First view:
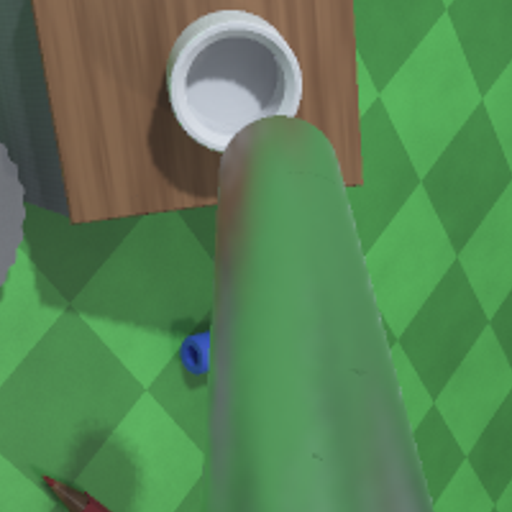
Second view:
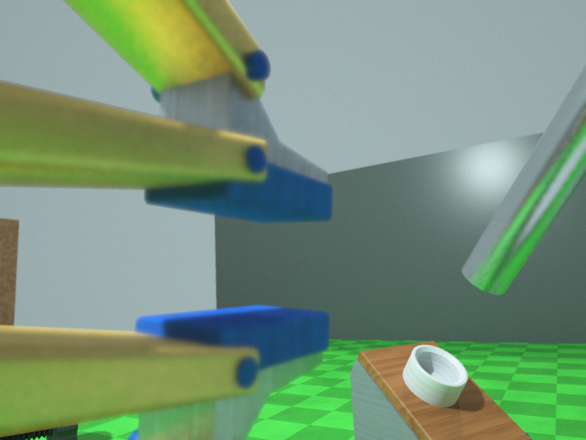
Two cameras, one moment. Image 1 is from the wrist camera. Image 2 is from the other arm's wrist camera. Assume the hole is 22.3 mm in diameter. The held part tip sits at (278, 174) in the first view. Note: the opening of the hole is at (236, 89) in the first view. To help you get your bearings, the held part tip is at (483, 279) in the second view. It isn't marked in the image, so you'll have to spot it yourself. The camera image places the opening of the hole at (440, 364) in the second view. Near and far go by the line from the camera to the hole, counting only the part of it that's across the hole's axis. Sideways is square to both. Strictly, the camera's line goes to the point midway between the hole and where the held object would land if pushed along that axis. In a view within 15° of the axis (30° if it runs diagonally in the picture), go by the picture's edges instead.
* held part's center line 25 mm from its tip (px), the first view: (284, 223)
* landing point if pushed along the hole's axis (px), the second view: (441, 360)
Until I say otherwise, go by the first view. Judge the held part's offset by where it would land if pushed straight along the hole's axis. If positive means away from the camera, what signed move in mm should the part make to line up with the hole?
-3.4 mm
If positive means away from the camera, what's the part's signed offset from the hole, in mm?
+3.4 mm
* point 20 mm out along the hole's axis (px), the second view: (455, 333)
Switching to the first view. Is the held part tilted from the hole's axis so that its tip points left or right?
right
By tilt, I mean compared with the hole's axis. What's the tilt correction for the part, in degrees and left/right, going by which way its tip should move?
6° left
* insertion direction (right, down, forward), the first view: [-0.11, -0.42, 0.90]
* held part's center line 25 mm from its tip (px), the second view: (511, 236)
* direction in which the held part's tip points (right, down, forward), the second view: [-0.29, 0.83, 0.48]
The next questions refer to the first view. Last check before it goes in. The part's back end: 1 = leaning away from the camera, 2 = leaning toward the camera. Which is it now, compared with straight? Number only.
2
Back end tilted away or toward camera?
toward
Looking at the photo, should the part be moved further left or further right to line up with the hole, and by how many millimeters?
Further left, 0.7 mm
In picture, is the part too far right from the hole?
Yes
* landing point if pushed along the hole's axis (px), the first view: (245, 102)
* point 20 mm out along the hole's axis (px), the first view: (247, 113)
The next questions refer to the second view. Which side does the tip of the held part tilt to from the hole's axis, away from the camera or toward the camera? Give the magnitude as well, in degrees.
4° away
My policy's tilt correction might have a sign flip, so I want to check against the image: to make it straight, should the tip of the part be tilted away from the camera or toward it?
The tip should be tilted toward the camera.
